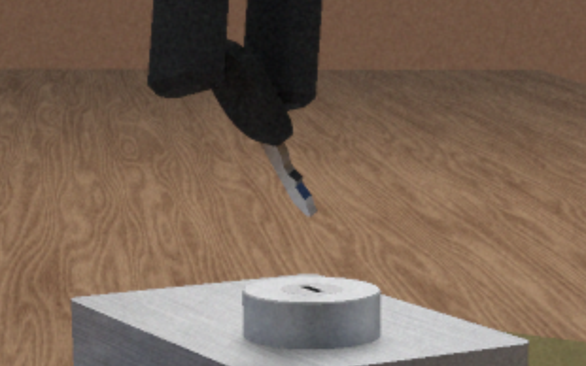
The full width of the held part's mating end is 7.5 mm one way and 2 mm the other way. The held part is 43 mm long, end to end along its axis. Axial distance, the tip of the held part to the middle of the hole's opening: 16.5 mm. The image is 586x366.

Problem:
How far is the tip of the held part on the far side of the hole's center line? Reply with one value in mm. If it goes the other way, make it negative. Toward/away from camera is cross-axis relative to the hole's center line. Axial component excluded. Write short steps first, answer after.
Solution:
Tip at (311, 213), hole at (311, 289)
Gap along the axis ≈ 16.5 mm
Pushed straight in, it lands at (312, 289)
Its miss has a component of 0.1 px closer to the camera
Scale that way ≈ 0.87 px/mm
Offset = 0.1 / 0.87 = 0.1 mm
Final answer: -0.1
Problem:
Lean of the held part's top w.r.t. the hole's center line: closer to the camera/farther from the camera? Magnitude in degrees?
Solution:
Closer, 19°
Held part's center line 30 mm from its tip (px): (245, 95)
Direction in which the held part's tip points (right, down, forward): [0.40, 0.75, 0.53]
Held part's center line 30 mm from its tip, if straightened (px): (310, 70)
